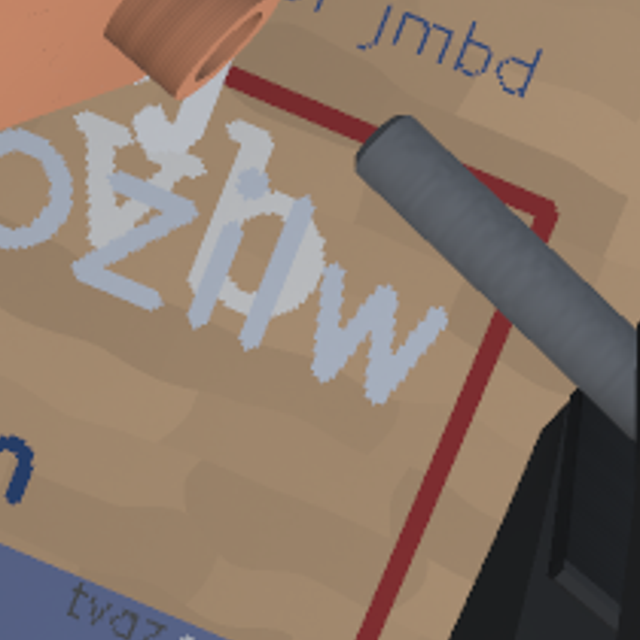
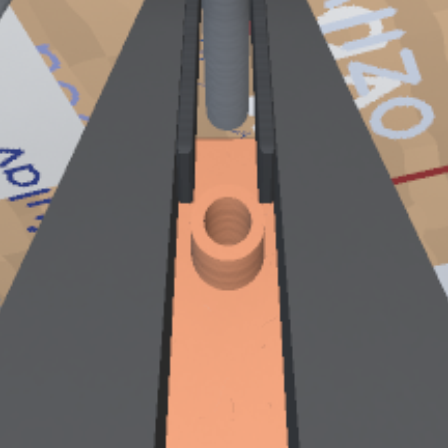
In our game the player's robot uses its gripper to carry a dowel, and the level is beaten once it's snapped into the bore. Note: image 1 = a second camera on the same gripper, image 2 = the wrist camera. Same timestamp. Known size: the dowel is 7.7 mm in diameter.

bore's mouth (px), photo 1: [229, 46]
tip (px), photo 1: [377, 137]
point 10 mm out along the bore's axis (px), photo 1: [311, 119]
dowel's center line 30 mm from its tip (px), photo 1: [598, 350]
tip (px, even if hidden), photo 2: [227, 111]
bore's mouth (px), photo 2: [227, 220]
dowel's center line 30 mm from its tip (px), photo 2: [225, 9]
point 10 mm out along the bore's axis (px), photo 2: [227, 183]
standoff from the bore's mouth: 15.1 mm
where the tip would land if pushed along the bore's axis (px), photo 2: [227, 167]
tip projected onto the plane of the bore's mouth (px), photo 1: [262, 35]

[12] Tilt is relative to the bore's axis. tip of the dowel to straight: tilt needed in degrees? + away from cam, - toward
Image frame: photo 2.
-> -9°

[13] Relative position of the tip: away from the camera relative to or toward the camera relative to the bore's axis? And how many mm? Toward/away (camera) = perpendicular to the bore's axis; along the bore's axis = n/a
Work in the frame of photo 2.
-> away, 10.0 mm

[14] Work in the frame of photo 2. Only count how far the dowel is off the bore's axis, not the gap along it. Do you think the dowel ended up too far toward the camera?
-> No

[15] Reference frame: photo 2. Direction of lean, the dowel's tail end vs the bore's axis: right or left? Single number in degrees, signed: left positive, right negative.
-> 0

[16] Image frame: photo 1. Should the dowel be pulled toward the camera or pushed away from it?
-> pulled

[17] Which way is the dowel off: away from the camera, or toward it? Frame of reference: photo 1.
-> away
